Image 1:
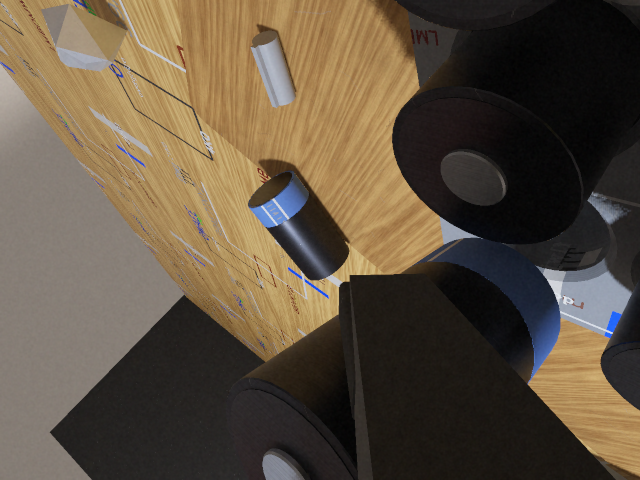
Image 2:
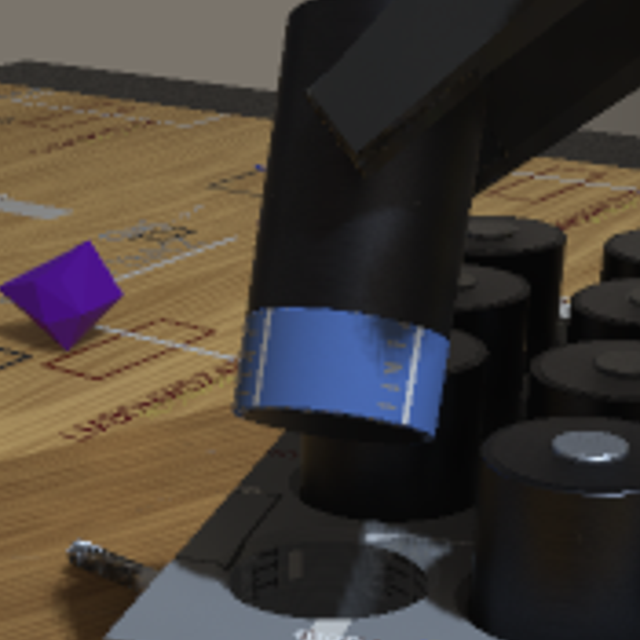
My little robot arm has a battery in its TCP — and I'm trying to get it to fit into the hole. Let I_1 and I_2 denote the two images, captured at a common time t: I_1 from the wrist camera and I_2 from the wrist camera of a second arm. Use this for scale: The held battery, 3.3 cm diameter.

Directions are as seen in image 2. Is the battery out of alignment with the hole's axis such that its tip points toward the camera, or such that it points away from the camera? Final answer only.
Toward

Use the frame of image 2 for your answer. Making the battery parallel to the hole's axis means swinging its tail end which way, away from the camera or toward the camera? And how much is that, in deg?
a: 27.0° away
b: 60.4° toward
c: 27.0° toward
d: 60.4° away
c

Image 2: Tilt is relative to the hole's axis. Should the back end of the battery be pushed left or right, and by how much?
Left, 7.3°

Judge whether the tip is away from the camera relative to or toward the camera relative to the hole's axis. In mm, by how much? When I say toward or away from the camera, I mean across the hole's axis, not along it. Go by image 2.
Away, 0.2 mm
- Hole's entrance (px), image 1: (531, 230)
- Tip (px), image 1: (484, 304)
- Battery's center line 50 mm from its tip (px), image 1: (344, 436)
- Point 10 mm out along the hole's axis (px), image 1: (513, 258)
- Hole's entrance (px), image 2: (328, 570)
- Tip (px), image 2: (332, 427)
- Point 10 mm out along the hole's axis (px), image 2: (329, 515)
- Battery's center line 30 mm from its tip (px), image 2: (361, 235)
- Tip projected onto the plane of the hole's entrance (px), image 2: (329, 570)
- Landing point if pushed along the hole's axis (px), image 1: (531, 229)

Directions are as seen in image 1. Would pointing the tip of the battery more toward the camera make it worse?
No
